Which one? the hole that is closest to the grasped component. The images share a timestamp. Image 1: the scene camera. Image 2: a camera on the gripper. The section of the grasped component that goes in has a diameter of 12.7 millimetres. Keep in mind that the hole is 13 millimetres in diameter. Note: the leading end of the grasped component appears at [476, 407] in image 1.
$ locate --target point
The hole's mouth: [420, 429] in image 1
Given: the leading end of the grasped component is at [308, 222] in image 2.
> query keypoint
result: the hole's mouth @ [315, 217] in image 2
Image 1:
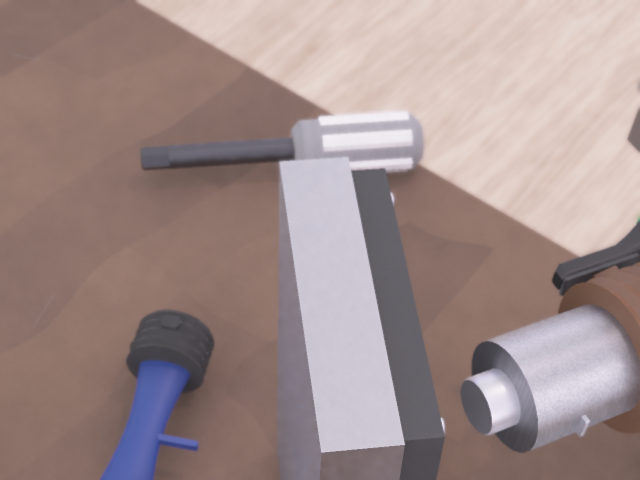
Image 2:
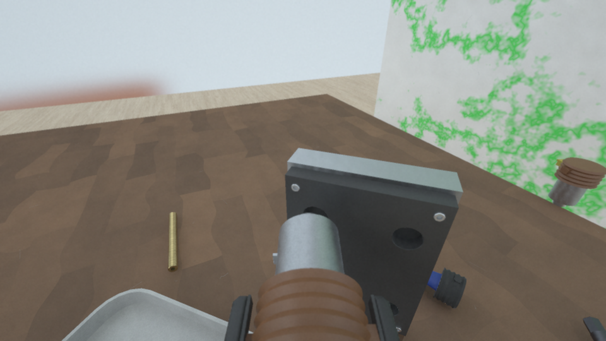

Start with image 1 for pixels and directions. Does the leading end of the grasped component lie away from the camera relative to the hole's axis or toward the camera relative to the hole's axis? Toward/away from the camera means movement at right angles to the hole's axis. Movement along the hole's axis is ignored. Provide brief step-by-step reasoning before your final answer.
Image 1: tip at [476, 407], hole at [420, 429]
Image 2: tip at [308, 222], hole at [315, 217]
Let g be the gap along the axis, d the offset away from image 1's camera, and s the offset downward in image 1
s ≈ -3.6 mm
In image 1 it looks 12.1 mm out along the axis: 0.99 g - 0.17 d = 12.1
In image 2 it looks -1.9 mm across the axis (right is positive): 0.75 d - 0.66 s = -1.9
Solving: g = 11.2 mm, d = -5.7 mm
Answer: toward
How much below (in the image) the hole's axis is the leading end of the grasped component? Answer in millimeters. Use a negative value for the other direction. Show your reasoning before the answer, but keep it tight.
Tip at [476, 407], hole at [420, 429]
Gap along the axis ≈ 11.3 mm
Pushed straight in, it lands at [423, 412]
Its miss has a component of 17.3 px up in the image
Scale that way ≈ 4.78 px/mm
Offset = 17.3 / 4.78 = 3.6 mm
Answer: -3.6
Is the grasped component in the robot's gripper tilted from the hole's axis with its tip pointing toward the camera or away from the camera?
toward
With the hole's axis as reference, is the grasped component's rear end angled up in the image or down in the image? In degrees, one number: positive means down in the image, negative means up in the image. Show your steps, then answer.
Tip at [476, 407]
30 mm back along its center line: [591, 363]
If it were straight, that would be at [613, 394]
The difference has a component of 34.0 px up in the image
At about 4.66 px/mm, that's 34.0 / 4.66 = 7.3 mm
Its rear end leans asin(7.3 / 30) = 14° that way, so its tip points down in the image
Answer: -14
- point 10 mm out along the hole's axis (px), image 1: [466, 425]
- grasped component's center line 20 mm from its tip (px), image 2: [309, 262]
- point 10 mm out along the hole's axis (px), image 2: [309, 231]
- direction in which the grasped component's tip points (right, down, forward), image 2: [0.00, -0.58, 0.81]
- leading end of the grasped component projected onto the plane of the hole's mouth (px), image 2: [315, 206]
